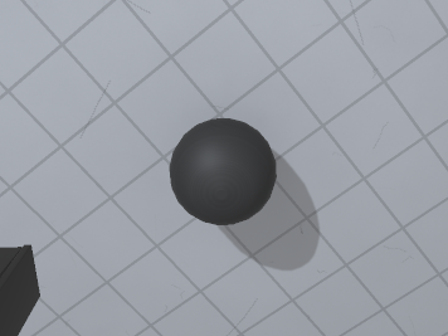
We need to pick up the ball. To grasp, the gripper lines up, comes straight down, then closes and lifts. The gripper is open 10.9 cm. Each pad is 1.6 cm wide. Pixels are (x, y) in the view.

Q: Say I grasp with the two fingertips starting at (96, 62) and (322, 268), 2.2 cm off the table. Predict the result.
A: It's held firmly, and lifts cleanly.
